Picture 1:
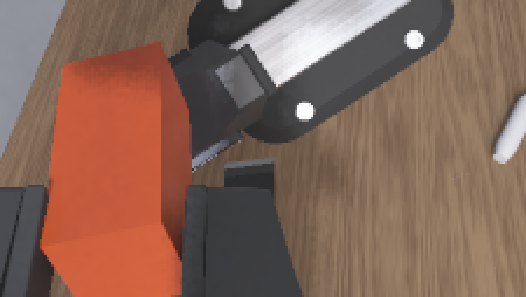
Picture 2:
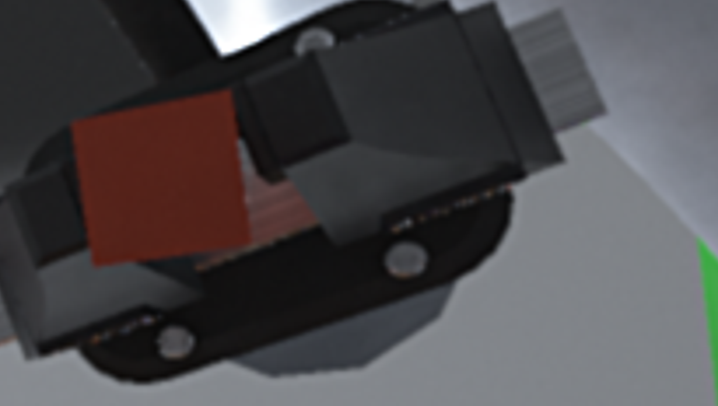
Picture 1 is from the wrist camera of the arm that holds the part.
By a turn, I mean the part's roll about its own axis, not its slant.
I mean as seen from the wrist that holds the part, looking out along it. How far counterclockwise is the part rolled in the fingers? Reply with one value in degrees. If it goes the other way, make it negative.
14
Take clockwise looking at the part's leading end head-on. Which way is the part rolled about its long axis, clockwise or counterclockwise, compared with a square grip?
clockwise
